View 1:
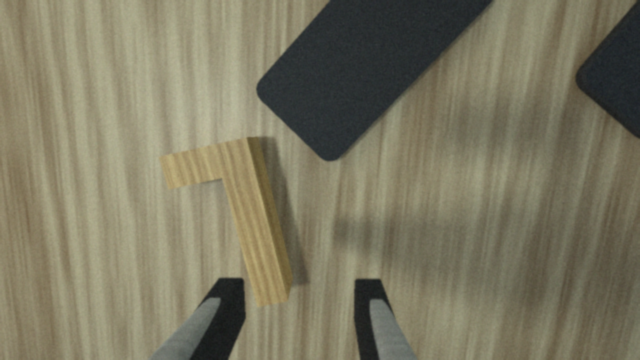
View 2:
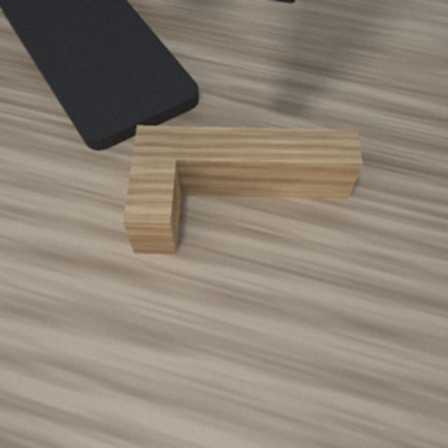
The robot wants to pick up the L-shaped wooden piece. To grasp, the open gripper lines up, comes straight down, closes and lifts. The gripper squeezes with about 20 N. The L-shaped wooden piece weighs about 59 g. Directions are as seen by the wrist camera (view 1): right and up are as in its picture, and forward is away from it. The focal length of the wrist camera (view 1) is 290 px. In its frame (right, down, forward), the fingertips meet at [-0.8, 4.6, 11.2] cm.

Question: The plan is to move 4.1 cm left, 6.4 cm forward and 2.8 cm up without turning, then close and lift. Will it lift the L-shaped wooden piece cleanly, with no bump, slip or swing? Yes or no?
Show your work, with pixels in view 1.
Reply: Open fingertips: [204, 210] and [273, 210]
Their height above the table: 4.0 cm
Way in: clear.
Between the pads: nothing. They close 0.9 cm short of it.
Answer: No

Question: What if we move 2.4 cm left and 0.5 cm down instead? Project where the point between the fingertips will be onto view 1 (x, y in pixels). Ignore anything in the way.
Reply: [236, 312]

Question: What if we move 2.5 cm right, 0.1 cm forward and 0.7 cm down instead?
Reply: [362, 316]

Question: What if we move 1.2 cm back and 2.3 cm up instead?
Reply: [297, 247]

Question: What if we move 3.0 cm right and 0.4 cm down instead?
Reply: [376, 309]

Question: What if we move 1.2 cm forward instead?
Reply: [301, 287]

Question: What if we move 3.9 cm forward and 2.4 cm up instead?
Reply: [304, 222]

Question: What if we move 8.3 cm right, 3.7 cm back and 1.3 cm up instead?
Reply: [610, 309]

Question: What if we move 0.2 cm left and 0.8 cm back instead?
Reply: [292, 308]
